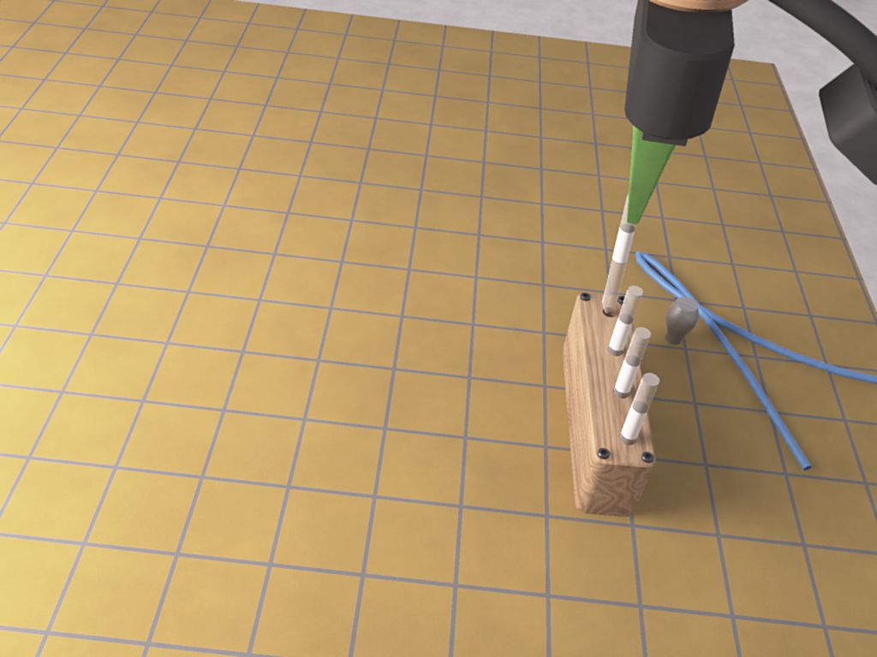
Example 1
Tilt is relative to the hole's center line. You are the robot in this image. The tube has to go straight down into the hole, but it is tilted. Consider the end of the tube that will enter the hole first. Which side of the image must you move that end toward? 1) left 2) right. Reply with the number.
1

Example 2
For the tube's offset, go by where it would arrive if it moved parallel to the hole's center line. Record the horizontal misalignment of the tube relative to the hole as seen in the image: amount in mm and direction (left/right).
2 mm left

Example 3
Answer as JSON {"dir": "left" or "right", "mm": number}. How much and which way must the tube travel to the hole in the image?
{"dir": "right", "mm": 2}
